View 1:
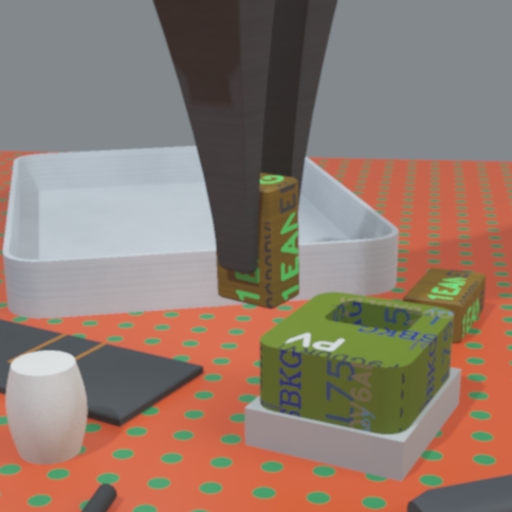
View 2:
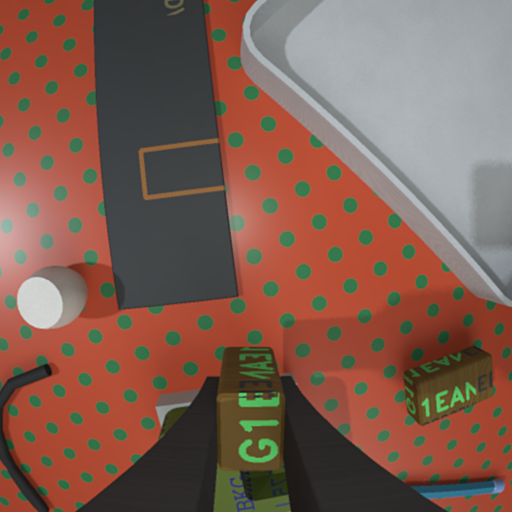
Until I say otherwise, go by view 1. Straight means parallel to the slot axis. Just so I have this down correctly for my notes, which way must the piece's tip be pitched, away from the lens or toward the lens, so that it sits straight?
Toward
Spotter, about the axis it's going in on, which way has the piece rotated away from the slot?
Clockwise
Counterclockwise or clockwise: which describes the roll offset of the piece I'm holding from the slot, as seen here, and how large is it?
Clockwise, 10°.
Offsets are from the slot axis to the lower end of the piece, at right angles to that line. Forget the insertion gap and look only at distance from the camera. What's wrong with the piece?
Too far from the camera.
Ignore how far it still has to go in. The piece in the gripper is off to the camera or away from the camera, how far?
Away from the camera, 15.6 mm.
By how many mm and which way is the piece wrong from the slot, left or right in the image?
37.5 mm left
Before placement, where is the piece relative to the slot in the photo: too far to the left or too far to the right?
It's too far to the left.
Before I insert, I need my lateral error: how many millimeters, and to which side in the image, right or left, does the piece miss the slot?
37.5 mm, left
